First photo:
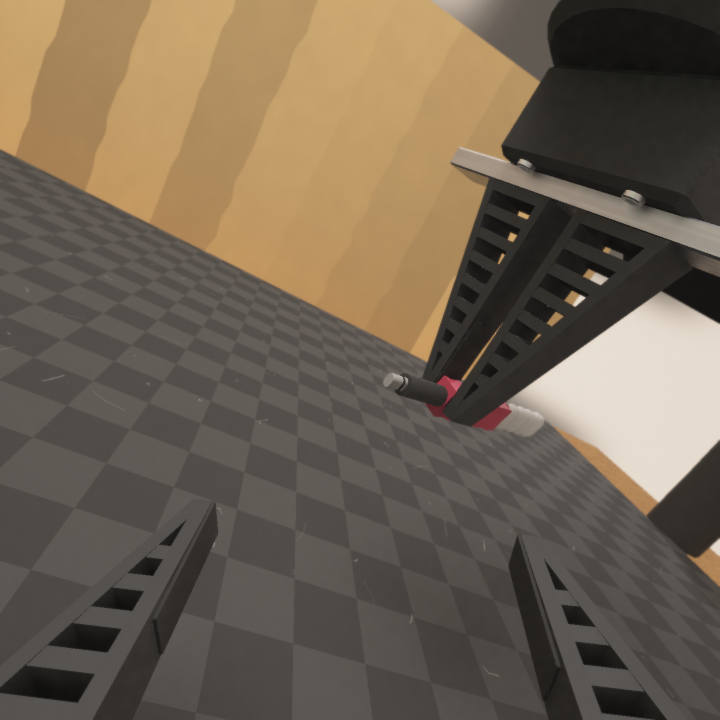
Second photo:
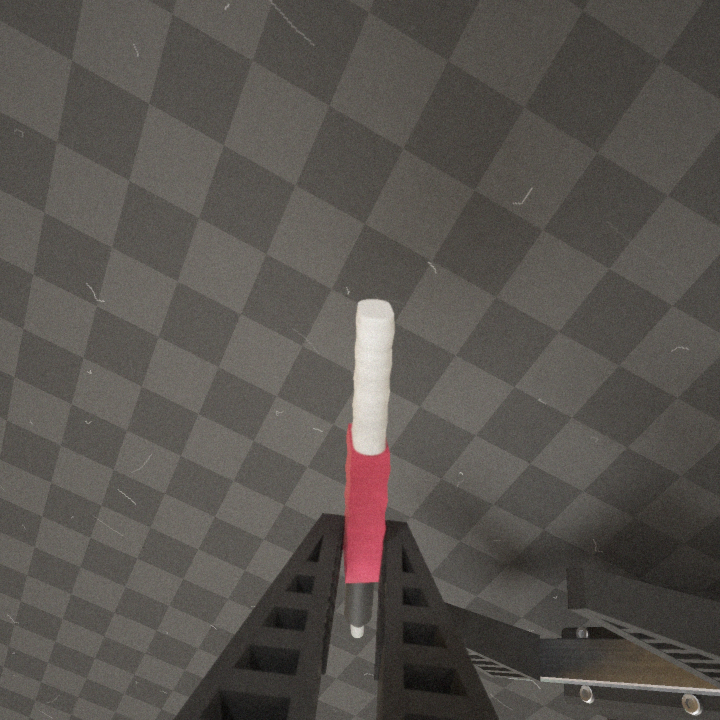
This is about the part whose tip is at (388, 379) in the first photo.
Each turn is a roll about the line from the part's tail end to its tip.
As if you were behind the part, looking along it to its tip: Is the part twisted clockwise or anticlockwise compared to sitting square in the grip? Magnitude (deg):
Anticlockwise, 9 deg
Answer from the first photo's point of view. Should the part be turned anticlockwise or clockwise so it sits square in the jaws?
Anticlockwise
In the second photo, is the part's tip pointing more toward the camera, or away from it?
Away
